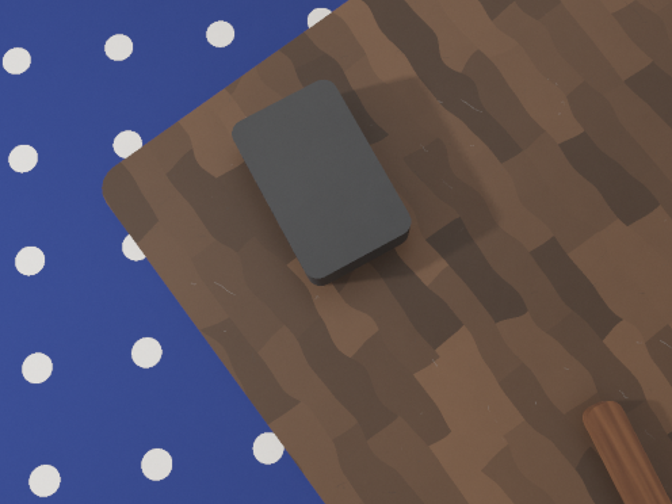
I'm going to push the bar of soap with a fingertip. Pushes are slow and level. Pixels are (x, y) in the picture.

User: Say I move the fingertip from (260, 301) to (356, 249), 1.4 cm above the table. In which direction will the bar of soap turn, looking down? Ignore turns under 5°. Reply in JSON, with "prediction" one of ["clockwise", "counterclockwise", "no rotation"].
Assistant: {"prediction": "counterclockwise"}
